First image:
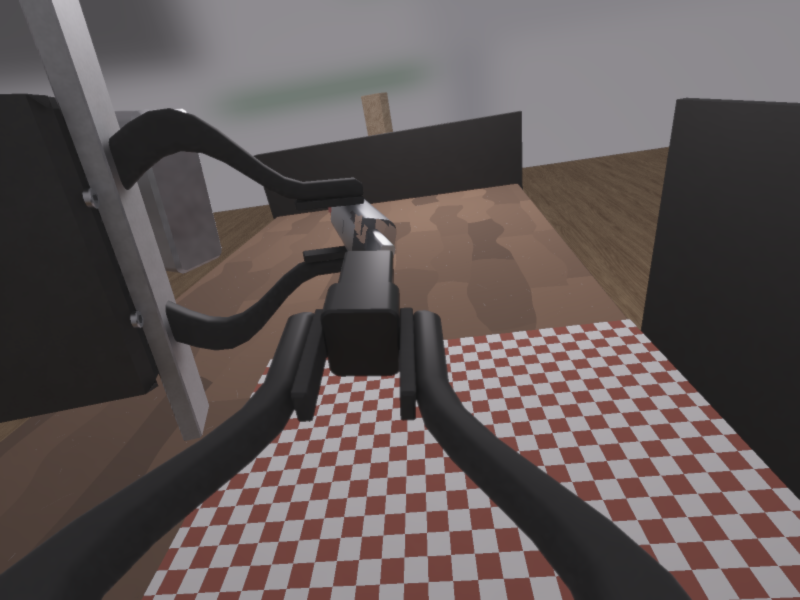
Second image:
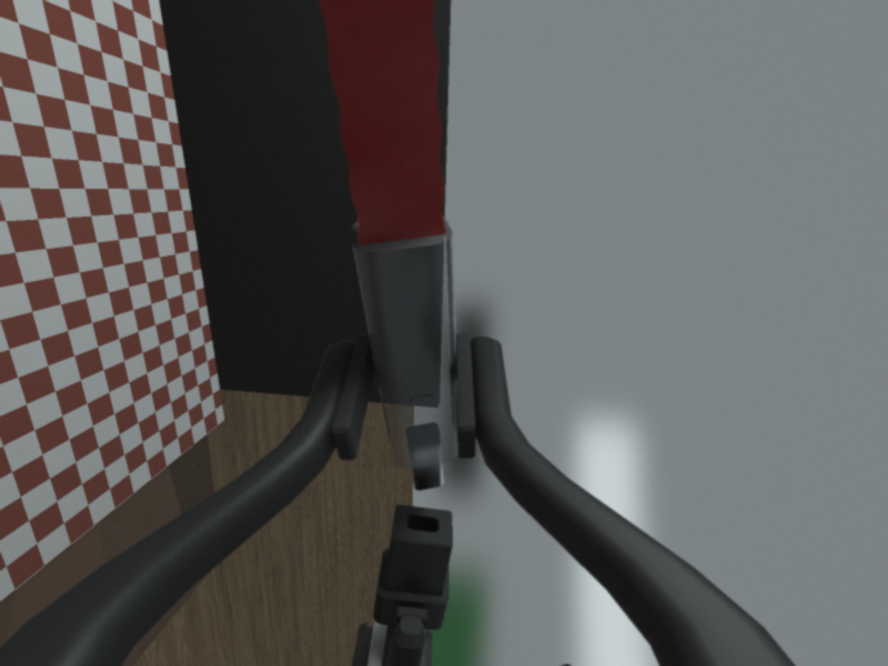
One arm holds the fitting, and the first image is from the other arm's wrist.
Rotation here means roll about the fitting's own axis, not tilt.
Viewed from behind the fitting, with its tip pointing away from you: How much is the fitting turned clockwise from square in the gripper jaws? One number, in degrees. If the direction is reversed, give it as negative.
-12

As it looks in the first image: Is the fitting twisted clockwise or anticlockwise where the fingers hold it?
clockwise

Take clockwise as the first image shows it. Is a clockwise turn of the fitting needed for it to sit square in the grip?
no

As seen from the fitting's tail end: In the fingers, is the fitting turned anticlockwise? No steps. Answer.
yes
